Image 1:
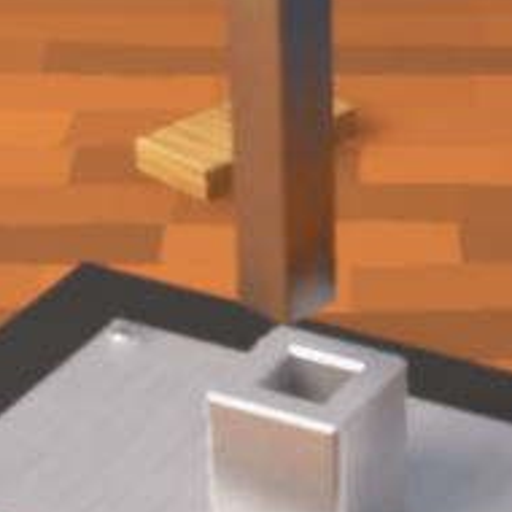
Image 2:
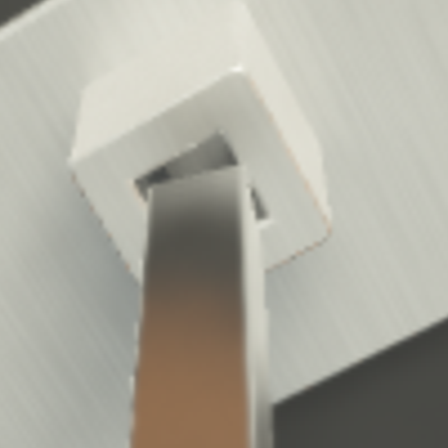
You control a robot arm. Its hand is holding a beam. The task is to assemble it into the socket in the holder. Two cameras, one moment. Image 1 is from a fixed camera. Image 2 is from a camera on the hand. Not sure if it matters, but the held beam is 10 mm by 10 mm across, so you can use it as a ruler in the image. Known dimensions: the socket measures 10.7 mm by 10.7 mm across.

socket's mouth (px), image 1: (307, 375)
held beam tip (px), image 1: (287, 300)
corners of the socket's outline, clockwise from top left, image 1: (254, 384), (292, 348), (358, 366), (322, 402)
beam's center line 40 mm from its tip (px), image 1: (280, 29)
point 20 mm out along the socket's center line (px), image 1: (304, 249)
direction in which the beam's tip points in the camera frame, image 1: [-0.01, 0.86, 0.52]
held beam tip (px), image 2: (205, 222)
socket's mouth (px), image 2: (200, 201)
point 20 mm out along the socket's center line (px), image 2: (199, 276)
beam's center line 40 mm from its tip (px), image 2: (203, 403)
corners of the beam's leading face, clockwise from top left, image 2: (146, 186), (244, 163), (263, 258), (167, 278)
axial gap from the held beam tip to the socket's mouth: 0.0126 m
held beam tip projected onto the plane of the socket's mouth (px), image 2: (205, 177)
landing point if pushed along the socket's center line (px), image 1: (289, 379)
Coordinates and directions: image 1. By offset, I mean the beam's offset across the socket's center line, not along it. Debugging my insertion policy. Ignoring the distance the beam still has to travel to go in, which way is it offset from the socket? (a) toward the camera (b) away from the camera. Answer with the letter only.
a
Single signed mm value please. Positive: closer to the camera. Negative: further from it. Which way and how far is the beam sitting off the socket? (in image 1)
0.9
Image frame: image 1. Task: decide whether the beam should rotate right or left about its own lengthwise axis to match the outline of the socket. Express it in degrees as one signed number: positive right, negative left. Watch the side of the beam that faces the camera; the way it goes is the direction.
17
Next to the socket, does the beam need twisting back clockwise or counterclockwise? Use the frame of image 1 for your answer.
counterclockwise
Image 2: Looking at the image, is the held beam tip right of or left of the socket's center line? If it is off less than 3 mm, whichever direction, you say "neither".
neither
